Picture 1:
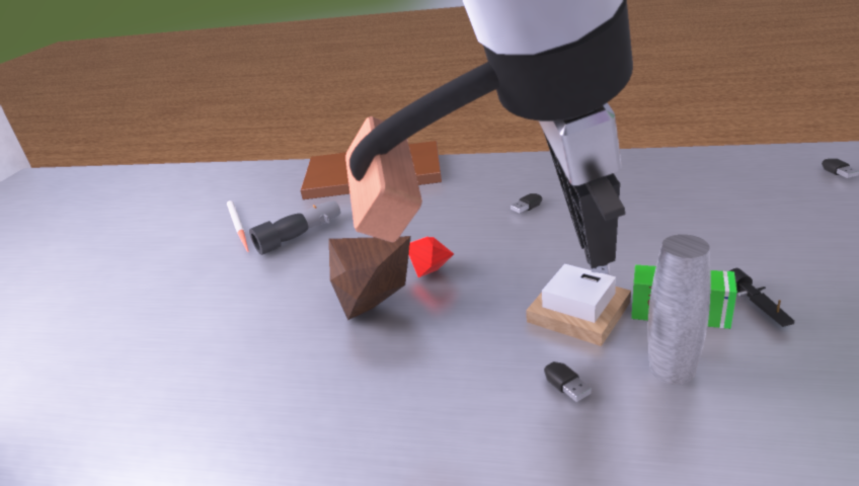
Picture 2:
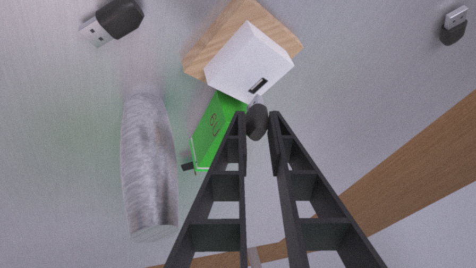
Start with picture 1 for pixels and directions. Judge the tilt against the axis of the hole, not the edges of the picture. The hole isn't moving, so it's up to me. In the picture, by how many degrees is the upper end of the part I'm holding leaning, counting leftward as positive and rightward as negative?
8°

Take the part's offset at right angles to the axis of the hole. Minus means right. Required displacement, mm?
6.7 mm

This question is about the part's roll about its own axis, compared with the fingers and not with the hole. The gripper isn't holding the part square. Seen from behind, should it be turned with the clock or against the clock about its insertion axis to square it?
It should be turned against the clock.

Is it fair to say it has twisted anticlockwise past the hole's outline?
Yes

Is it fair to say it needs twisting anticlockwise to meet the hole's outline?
No

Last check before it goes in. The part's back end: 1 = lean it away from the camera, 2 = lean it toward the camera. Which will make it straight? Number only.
1

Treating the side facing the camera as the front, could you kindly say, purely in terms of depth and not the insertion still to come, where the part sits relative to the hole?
In front of it

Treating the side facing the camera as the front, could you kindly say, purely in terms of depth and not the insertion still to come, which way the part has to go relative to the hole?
Toward the back
